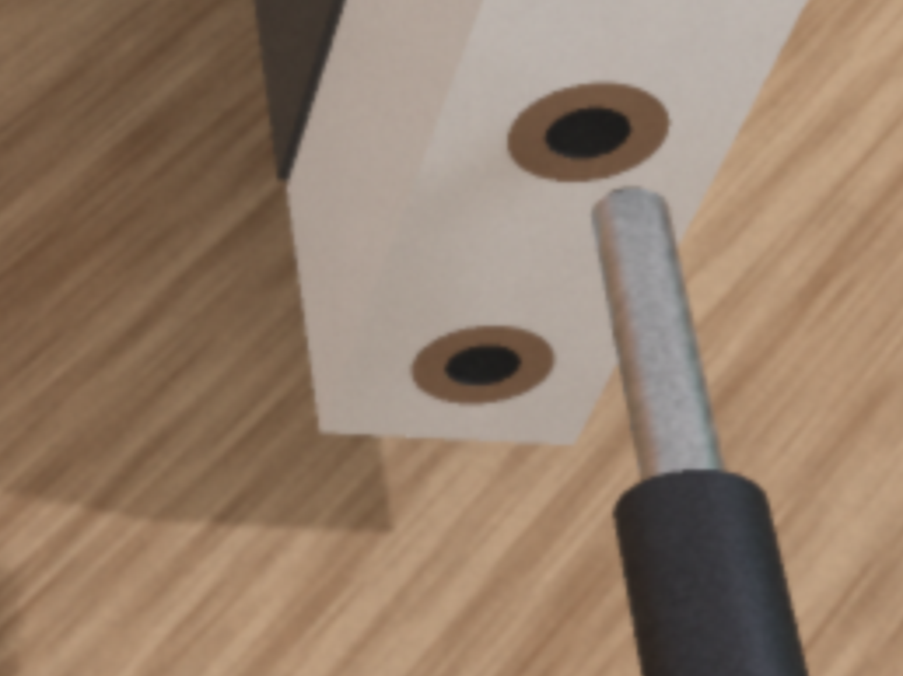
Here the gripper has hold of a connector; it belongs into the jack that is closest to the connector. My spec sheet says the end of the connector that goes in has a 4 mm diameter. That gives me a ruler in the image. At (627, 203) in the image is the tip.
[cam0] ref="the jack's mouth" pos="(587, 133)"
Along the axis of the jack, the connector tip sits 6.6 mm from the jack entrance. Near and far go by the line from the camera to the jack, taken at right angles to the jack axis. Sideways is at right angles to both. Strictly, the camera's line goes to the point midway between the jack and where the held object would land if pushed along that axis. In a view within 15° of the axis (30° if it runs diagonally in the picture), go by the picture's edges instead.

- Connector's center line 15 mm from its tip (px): (678, 453)
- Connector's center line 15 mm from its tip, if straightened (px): (693, 455)
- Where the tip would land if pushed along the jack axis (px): (602, 106)
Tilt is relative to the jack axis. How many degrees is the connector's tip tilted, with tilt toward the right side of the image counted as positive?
2°
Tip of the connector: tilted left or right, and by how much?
Right by 2°
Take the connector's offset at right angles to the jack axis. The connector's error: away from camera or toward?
Toward the camera.
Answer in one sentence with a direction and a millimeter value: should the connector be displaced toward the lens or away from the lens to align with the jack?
It should be displaced 2 mm away from the lens.
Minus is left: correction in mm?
-1 mm
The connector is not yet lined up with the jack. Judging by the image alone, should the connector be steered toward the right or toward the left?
Toward the left
